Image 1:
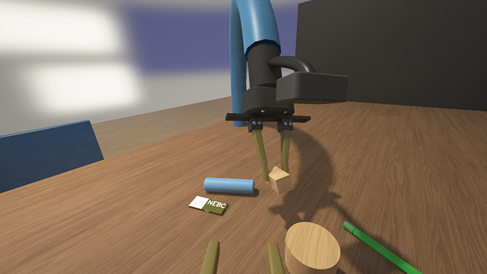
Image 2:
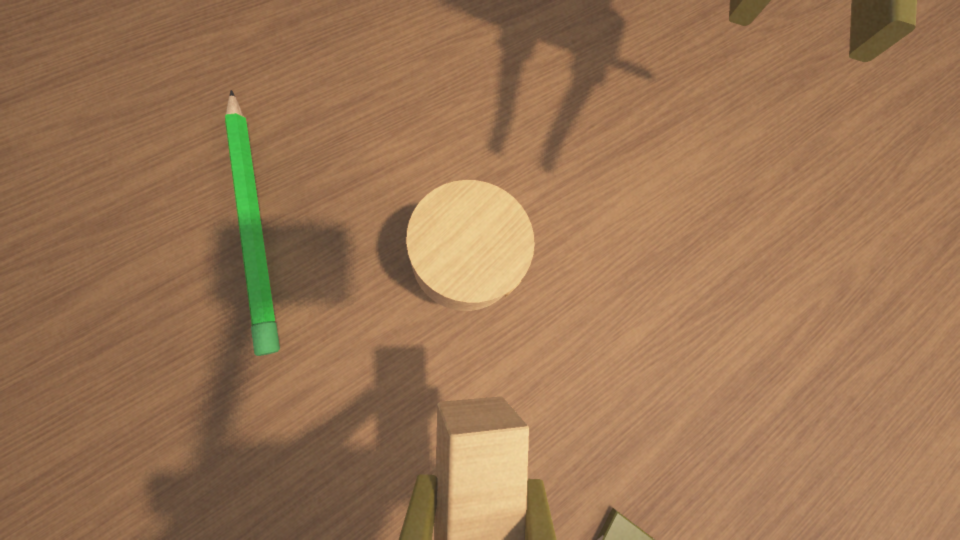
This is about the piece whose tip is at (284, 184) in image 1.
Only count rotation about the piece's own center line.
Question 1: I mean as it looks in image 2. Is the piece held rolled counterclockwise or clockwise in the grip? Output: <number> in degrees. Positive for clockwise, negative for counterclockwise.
-17

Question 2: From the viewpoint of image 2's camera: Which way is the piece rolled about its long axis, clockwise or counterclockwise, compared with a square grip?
counterclockwise

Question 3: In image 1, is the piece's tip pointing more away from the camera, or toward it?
toward

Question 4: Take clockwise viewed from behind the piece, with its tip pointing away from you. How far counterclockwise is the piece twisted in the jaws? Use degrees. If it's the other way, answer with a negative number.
-17

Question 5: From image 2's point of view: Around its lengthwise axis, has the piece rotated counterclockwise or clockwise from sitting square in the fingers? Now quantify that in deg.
counterclockwise, 17 degrees
